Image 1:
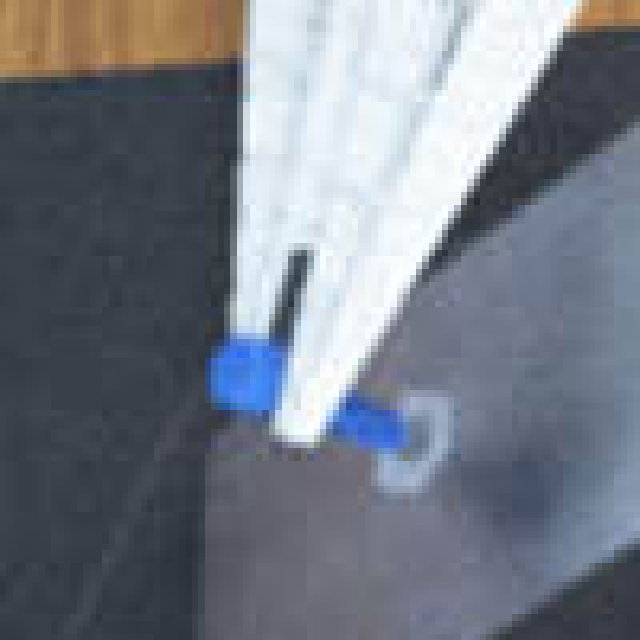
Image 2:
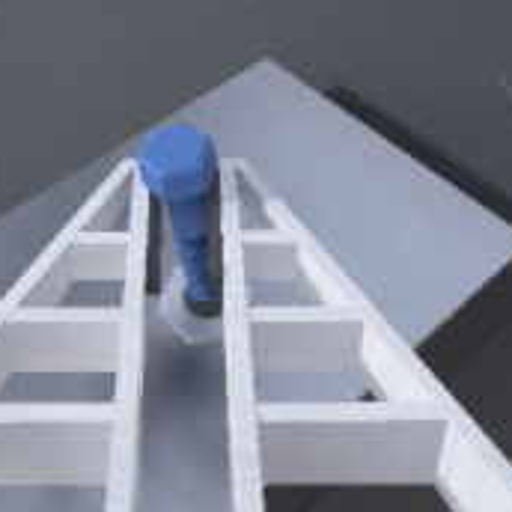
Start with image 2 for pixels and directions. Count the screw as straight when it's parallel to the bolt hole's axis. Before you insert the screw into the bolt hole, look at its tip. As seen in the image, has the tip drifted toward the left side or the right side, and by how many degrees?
The right side, 10 degrees

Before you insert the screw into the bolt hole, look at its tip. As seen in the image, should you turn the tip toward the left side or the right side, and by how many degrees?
The left side, 10 degrees

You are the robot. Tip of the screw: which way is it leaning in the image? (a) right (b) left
a

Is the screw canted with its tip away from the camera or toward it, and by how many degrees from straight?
Tip toward the camera, 3°
